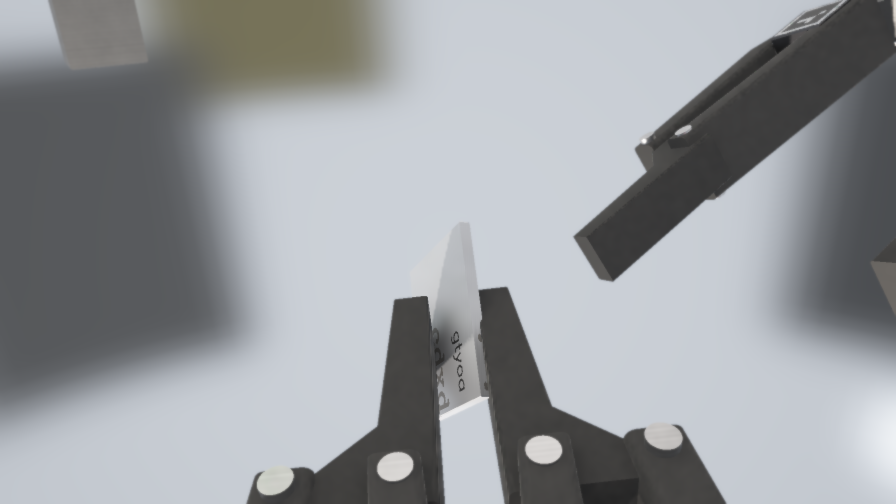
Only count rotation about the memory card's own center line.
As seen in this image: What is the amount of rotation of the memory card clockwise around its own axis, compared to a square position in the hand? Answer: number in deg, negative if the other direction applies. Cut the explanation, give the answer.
+28
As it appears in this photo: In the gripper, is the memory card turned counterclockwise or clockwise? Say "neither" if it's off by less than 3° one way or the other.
clockwise
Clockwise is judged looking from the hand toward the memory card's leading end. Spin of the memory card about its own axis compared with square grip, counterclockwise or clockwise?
clockwise
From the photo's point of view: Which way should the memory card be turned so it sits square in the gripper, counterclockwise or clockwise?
counterclockwise
